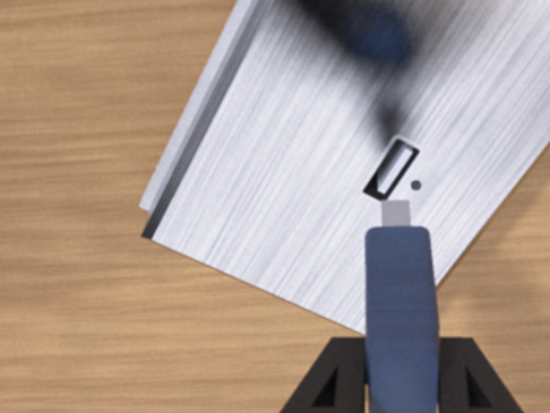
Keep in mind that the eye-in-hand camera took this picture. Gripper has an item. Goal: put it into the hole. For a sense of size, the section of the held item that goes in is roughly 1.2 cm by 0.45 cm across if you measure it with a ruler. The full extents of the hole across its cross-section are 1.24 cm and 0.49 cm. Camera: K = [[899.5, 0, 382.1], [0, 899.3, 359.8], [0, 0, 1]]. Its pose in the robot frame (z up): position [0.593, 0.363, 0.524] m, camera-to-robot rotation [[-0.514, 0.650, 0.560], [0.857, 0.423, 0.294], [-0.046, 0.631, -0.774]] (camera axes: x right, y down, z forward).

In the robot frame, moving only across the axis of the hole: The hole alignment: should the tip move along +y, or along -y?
-y

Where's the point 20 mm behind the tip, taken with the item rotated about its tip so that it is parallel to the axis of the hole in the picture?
(399, 306)

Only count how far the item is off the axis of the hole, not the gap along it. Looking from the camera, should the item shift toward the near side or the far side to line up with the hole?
Near side

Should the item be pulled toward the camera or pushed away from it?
pulled

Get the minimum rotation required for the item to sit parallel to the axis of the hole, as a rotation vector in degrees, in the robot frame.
[0, 0, 0]

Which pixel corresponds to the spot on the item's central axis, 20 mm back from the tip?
(399, 306)

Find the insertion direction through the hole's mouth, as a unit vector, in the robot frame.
[0.00, -0.07, -1.00]

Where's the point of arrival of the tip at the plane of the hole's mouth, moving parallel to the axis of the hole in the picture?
(392, 176)

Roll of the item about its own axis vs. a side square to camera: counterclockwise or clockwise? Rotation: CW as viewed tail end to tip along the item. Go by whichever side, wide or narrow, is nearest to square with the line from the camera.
clockwise

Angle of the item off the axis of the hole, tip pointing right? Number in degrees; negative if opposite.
0

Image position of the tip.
(395, 231)

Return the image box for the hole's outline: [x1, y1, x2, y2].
[361, 137, 421, 203]

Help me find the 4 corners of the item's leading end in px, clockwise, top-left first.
(380, 199), (409, 198), (408, 261), (381, 261)

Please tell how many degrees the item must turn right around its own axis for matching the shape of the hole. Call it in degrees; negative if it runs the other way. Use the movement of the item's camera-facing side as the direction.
+32

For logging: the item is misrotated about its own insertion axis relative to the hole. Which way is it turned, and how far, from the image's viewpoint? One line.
counterclockwise 32 degrees

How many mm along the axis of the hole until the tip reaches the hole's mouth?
17.6 mm

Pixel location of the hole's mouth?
(390, 171)

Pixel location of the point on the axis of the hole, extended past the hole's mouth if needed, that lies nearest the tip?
(393, 226)

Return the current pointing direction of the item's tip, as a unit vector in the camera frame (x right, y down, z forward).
[-0.02, -0.66, 0.75]

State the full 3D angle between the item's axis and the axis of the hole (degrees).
0
